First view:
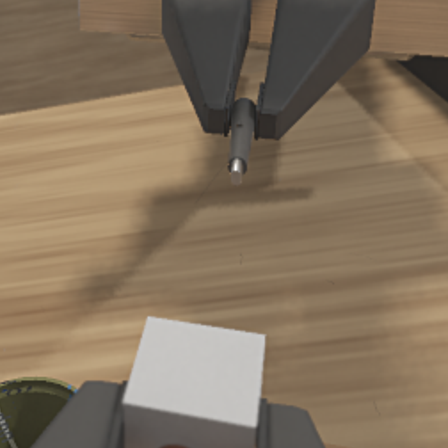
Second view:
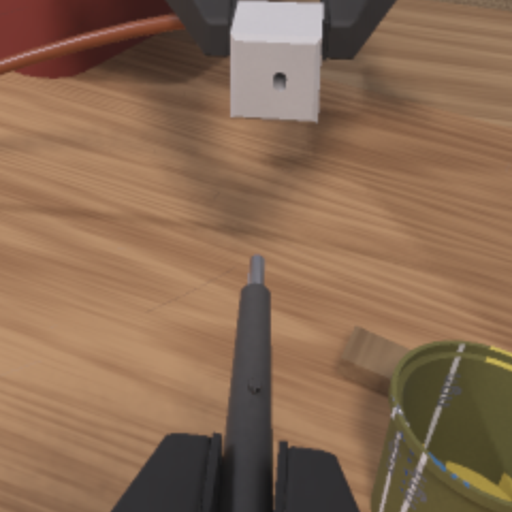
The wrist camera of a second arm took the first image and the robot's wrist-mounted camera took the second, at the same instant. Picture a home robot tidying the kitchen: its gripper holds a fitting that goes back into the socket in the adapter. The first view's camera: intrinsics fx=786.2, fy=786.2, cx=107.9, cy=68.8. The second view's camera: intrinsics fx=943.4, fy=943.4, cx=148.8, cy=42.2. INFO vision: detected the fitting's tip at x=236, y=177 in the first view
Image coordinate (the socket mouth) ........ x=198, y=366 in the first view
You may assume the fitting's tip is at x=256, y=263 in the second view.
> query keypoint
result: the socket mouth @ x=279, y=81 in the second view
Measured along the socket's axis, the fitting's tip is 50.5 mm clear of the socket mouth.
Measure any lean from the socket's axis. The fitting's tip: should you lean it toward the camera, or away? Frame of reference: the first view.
away
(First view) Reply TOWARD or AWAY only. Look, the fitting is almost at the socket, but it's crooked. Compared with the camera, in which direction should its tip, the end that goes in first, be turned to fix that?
AWAY
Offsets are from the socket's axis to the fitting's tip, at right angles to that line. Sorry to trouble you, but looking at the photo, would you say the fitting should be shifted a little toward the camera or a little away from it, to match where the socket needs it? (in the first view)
toward
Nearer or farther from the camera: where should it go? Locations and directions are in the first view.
nearer
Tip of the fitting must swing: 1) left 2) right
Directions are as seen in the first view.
1
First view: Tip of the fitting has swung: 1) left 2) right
2
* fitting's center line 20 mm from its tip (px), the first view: x=240, y=139
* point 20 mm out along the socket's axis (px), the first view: x=216, y=274
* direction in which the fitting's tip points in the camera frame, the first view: [-0.21, 0.30, -0.93]
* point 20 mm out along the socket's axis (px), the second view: x=272, y=139
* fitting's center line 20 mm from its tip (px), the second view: x=250, y=393
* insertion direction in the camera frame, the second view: [0.18, -0.43, 0.89]
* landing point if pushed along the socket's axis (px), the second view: x=279, y=86
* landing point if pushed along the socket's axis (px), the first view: x=198, y=371
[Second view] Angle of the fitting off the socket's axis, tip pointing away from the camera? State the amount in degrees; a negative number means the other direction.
-8
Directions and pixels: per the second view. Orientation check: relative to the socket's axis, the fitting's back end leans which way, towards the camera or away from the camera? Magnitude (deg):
8 degrees away
